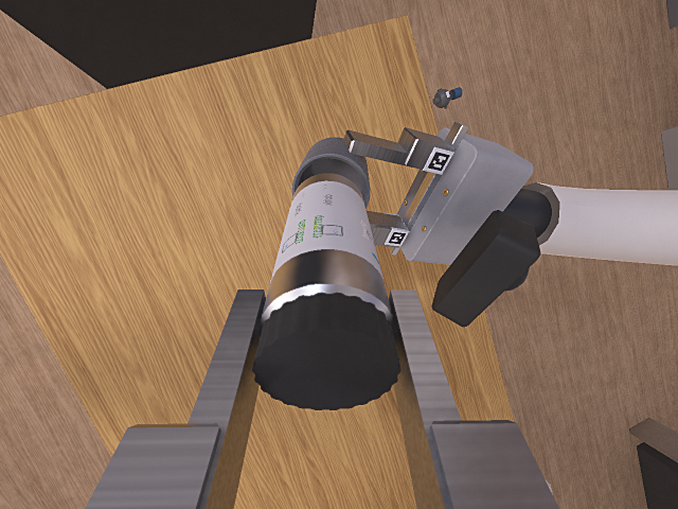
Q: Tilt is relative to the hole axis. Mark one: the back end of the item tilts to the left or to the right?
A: right
